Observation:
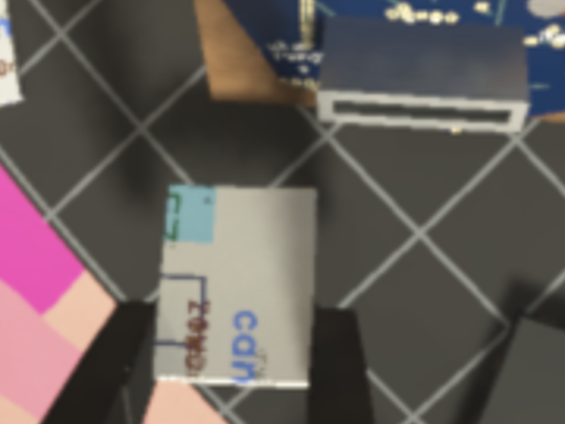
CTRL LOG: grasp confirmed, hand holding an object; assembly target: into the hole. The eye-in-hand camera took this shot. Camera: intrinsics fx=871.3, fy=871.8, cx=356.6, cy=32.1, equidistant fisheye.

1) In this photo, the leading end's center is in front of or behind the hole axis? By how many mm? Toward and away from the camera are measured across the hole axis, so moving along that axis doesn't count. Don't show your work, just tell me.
25.6 mm behind

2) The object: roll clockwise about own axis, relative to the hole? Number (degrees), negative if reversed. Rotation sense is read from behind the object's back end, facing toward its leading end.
0

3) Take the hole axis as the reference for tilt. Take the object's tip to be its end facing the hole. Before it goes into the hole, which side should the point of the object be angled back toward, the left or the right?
It should be angled back toward the right.

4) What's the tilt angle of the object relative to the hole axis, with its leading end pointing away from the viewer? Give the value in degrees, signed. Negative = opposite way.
-8

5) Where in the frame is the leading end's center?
(243, 189)

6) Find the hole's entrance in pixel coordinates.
(421, 112)

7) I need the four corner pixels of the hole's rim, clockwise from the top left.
(332, 99), (512, 110), (508, 123), (332, 113)

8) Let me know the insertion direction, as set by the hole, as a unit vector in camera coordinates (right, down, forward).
[0.06, -0.77, 0.64]

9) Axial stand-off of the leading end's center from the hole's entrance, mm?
0.9 mm

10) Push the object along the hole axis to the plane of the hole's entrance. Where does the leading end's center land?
(243, 184)
